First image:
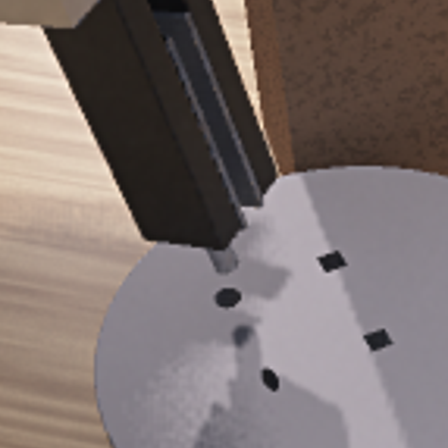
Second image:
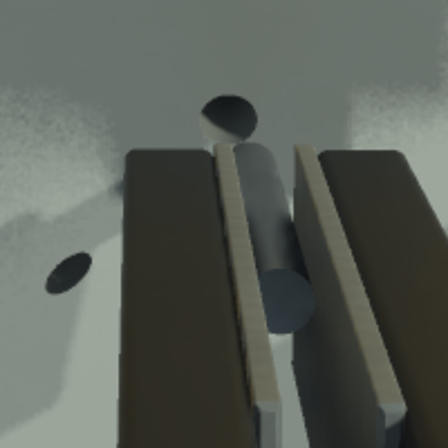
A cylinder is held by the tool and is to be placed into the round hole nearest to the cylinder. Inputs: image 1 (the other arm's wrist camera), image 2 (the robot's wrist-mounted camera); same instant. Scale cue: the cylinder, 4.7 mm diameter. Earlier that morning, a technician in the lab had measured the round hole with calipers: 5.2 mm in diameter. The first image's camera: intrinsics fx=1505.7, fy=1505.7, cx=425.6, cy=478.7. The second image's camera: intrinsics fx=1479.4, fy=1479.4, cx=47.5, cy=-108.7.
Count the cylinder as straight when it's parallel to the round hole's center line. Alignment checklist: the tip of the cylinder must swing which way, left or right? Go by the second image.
right
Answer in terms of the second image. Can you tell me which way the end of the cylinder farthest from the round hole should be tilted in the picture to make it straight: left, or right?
Left
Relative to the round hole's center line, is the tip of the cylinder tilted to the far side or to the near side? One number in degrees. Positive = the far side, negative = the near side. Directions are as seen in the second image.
13.3
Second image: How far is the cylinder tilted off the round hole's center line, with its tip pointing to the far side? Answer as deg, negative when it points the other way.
13.3
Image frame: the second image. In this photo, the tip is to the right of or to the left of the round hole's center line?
right
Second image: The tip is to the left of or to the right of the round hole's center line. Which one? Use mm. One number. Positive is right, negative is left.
1.3
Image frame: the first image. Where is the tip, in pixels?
(227, 265)
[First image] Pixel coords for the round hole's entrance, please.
(227, 297)
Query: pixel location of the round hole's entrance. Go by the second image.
(228, 120)
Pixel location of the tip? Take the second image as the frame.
(249, 168)
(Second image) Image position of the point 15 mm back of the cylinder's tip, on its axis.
(264, 233)
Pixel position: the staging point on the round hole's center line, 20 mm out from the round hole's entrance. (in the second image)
(243, 252)
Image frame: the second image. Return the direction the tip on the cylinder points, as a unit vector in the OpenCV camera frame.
[0.06, -0.15, 0.99]
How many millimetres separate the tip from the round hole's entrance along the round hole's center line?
7.6 mm
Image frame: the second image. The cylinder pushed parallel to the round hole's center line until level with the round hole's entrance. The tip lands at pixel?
(243, 122)
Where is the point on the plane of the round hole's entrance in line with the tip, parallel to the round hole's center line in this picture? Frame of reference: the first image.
(232, 293)
